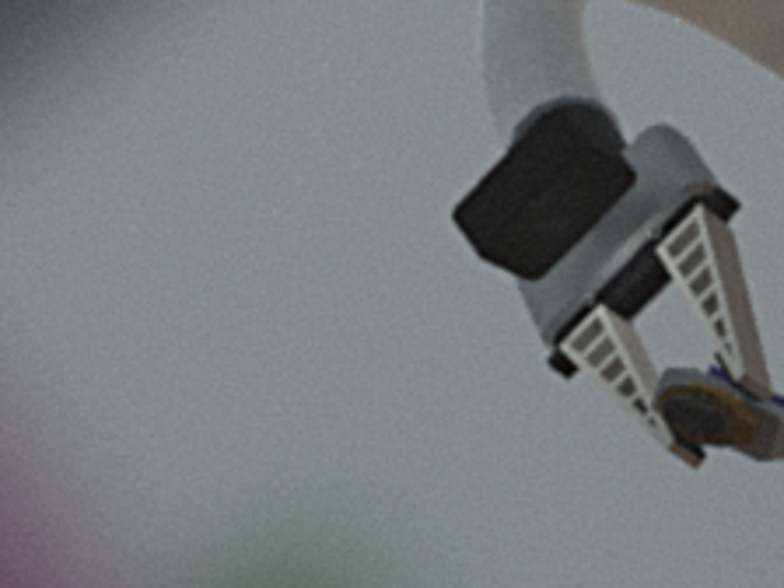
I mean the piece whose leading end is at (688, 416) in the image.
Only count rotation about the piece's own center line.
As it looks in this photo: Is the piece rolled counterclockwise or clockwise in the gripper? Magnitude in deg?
Counterclockwise, 24°
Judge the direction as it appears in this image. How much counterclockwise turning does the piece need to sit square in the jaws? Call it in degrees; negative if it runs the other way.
-24
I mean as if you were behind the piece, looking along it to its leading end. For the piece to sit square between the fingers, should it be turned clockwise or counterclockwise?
Counterclockwise
